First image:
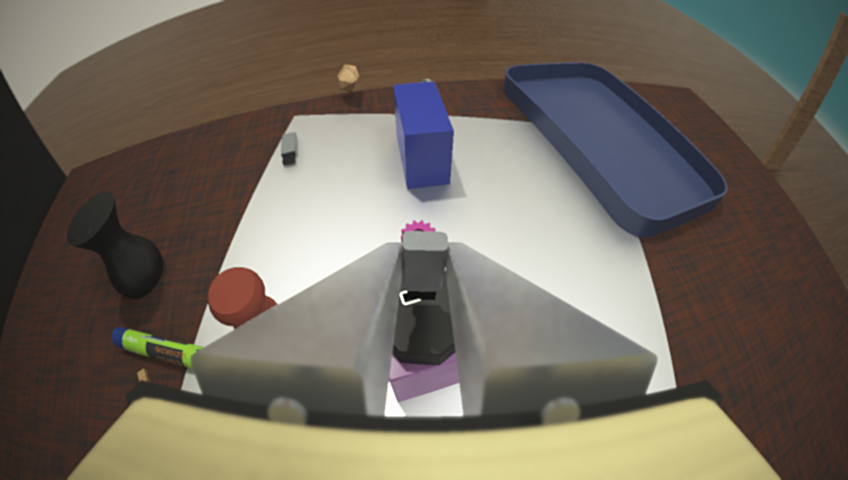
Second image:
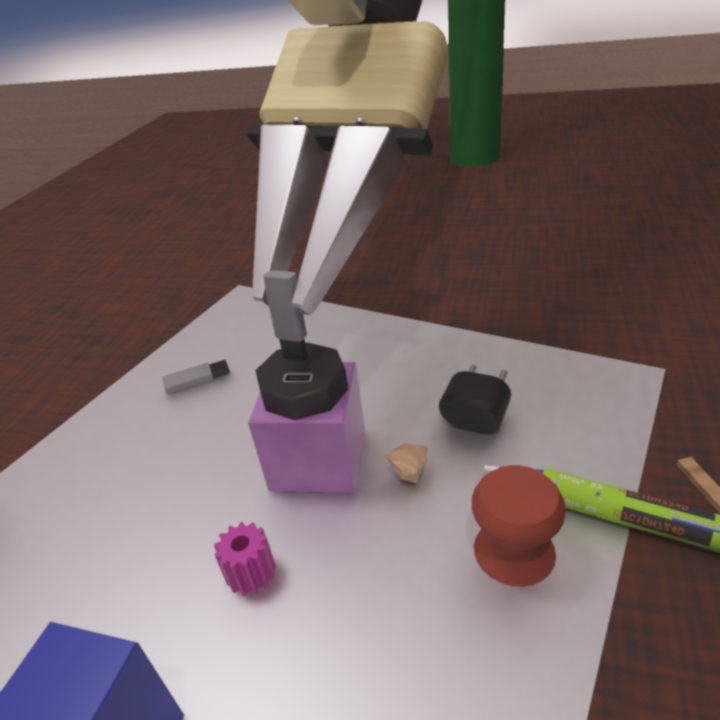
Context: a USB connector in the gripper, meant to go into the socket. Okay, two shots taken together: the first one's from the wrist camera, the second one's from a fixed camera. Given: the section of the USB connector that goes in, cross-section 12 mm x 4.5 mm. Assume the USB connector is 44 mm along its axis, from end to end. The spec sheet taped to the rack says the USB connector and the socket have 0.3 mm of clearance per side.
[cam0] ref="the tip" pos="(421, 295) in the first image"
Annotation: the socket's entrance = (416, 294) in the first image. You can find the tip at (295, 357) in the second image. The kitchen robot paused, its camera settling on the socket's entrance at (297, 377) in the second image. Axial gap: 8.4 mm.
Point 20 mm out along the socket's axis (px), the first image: (415, 271)
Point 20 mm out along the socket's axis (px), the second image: (290, 344)
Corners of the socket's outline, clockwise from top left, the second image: (286, 374), (311, 374), (309, 380), (284, 381)
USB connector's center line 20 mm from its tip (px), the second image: (288, 321)
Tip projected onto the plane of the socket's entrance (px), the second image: (298, 371)
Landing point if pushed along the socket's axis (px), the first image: (421, 303)

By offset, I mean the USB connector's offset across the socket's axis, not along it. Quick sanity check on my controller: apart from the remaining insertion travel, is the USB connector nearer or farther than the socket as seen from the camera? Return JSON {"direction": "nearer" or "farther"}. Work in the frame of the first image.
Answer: {"direction": "nearer"}

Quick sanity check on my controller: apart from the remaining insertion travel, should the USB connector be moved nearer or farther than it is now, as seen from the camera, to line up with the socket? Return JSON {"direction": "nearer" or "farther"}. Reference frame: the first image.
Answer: {"direction": "farther"}

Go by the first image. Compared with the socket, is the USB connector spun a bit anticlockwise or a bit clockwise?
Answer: clockwise

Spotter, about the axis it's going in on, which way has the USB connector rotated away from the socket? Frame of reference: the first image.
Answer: Clockwise

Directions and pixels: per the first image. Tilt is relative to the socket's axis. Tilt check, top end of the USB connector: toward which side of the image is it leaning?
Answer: Right

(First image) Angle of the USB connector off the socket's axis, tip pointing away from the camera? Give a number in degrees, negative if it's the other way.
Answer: 5

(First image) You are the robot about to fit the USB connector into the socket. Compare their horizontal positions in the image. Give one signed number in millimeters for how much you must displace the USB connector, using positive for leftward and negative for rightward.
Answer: +2.1 mm

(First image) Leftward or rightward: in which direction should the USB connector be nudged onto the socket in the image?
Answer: Leftward
